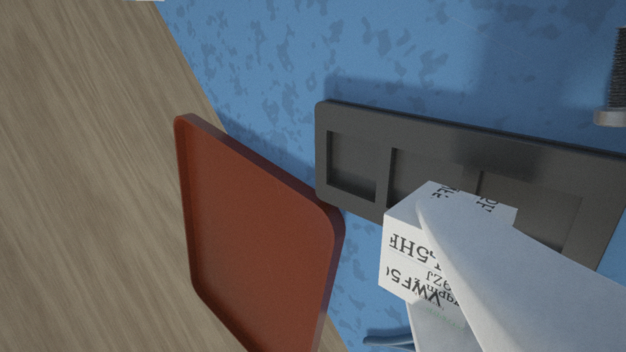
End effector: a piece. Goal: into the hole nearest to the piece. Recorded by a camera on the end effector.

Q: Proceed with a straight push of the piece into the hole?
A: No. Swing the piece's rear end 2° to the right, pivoting on its leading end. Shift the piece 12 mm to the right. Then slide it straight in.

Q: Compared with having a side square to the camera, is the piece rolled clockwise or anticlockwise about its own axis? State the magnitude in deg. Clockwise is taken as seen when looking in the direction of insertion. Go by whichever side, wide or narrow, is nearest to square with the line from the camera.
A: 24° anticlockwise
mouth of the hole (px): (516, 220)
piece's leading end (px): (462, 229)
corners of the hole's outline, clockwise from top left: (480, 170), (583, 197), (553, 272), (464, 238)
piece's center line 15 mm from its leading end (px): (443, 249)
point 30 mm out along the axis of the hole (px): (490, 263)
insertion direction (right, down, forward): [0.67, -0.34, 0.67]
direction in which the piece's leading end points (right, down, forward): [0.69, -0.33, 0.64]
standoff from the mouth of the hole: 19 mm
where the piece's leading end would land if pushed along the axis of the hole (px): (480, 207)
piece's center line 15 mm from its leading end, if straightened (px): (444, 250)
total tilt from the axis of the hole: 2°
